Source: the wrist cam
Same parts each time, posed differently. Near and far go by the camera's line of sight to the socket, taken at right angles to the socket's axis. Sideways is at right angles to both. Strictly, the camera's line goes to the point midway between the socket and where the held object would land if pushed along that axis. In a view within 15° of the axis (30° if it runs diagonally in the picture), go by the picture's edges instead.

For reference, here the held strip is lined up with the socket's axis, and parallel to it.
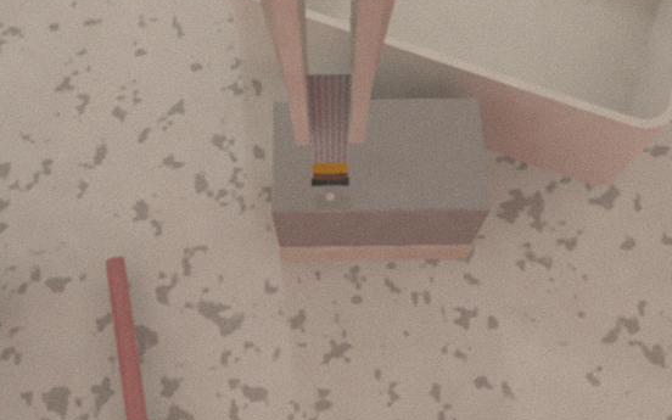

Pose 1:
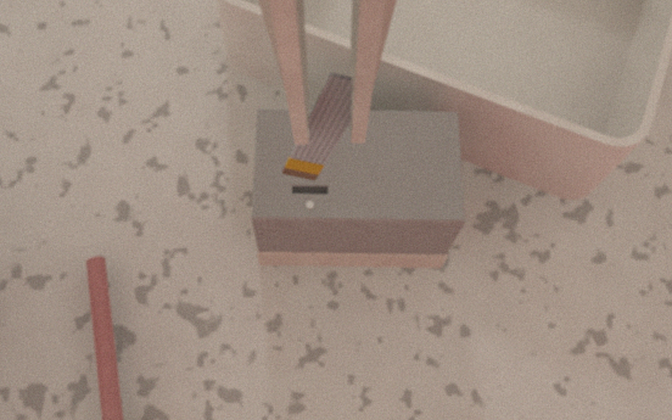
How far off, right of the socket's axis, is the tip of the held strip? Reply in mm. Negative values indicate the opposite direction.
-2.7
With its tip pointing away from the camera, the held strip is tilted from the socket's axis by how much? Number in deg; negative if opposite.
1
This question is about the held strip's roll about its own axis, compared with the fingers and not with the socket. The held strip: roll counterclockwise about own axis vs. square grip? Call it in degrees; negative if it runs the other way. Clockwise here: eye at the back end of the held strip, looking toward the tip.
-8
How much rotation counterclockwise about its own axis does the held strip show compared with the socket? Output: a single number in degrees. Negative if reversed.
-7
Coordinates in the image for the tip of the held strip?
(298, 175)

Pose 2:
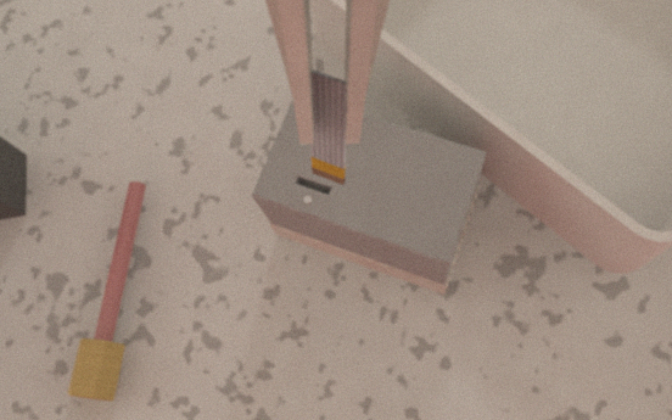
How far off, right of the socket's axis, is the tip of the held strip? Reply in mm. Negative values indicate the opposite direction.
4.3
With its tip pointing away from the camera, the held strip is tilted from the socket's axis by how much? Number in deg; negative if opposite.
-2
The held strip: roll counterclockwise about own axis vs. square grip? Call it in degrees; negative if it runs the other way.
-23
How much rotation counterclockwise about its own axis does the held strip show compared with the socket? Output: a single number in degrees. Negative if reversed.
-2
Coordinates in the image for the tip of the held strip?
(328, 177)

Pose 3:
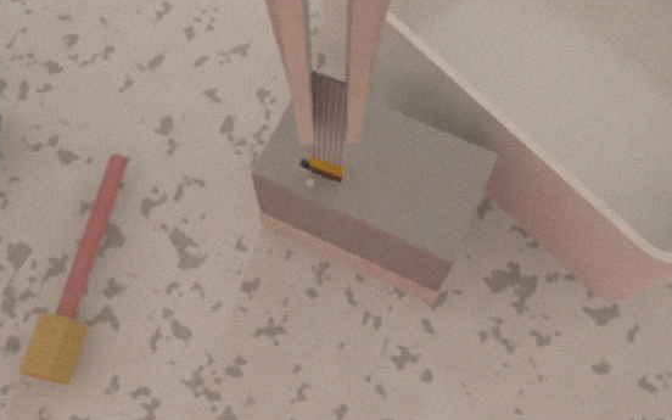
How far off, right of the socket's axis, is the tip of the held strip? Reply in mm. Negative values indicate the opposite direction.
2.0
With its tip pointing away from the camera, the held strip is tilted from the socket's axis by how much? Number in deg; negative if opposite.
1
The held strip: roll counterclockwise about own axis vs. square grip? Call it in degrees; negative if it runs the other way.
-23
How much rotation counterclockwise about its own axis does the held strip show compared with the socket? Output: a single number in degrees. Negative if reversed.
3
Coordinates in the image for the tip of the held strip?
(325, 174)

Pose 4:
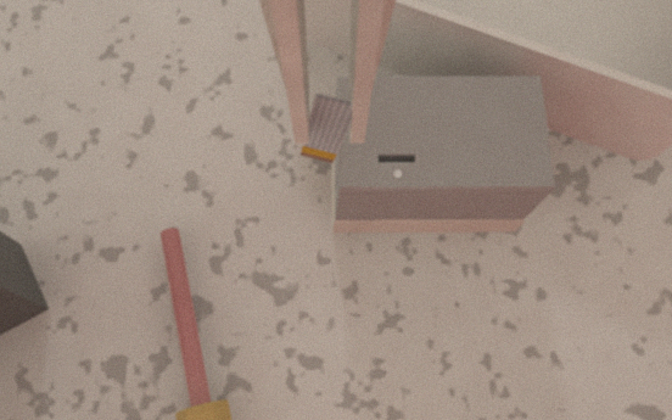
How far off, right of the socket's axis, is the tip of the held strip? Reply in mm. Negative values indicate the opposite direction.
-19.6
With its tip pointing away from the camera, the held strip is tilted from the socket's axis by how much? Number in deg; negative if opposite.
7
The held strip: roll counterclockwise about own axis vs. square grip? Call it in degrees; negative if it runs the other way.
-14
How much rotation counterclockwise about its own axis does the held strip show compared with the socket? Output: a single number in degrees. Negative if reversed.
-14
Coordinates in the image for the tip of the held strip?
(316, 157)

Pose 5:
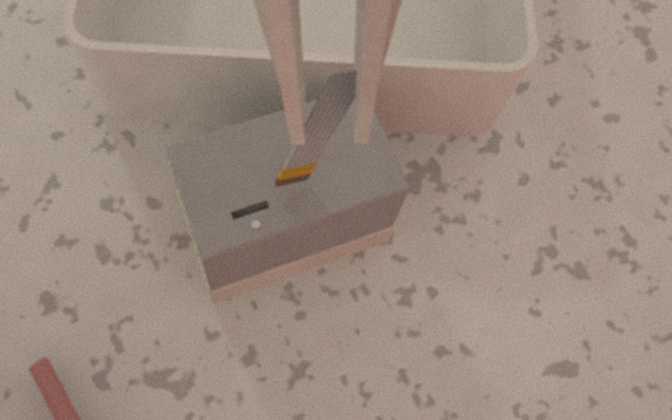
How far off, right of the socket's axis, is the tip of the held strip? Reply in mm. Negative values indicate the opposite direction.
9.8
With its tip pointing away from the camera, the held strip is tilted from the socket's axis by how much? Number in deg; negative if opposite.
-2
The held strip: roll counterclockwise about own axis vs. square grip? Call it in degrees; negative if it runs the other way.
19
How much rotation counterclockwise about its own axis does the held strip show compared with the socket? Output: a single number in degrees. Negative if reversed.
-2
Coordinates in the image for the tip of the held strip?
(291, 181)

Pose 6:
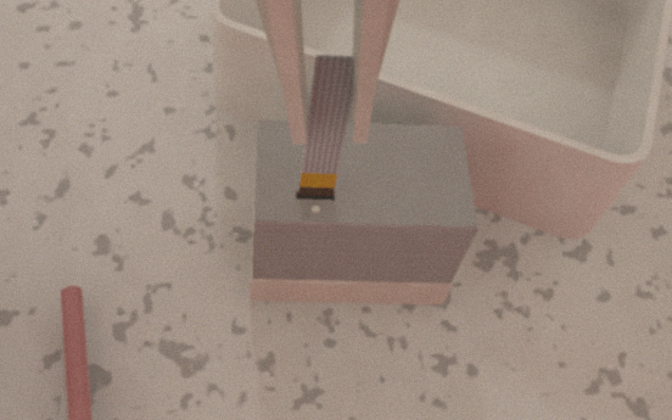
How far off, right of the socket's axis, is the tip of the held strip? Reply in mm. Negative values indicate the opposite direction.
0.1
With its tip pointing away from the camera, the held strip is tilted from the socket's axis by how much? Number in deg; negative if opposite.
2
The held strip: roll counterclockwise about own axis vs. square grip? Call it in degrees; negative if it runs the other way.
0
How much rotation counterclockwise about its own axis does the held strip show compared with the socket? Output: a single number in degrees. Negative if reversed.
0
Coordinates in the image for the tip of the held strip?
(315, 193)

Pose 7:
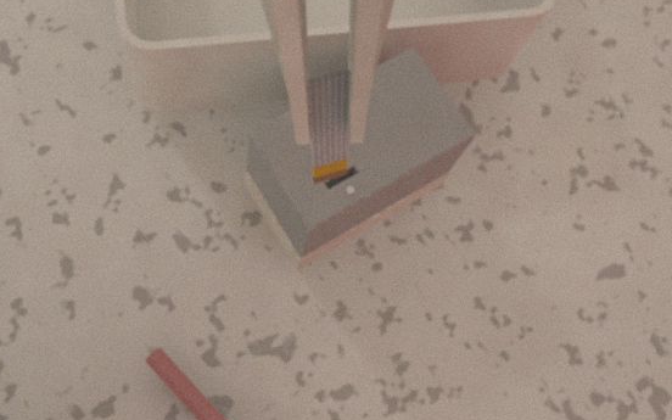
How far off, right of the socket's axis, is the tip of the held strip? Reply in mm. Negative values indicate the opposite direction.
-2.7
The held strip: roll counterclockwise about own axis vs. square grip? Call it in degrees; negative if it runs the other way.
17
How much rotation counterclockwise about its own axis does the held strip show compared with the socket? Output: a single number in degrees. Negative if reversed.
-15
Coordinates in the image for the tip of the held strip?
(330, 177)
